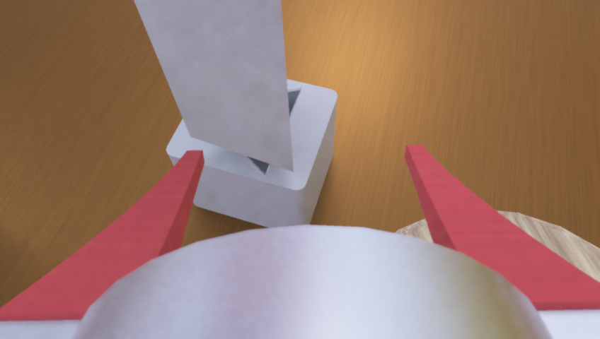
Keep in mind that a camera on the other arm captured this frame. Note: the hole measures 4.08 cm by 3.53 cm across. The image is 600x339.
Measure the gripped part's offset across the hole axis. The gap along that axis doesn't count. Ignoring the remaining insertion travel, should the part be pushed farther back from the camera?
Yes.
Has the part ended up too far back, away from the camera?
No
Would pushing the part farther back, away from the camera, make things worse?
No
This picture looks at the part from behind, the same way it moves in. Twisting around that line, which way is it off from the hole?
Counterclockwise.
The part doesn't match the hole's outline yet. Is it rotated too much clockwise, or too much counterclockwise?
It's rotated too much counterclockwise.
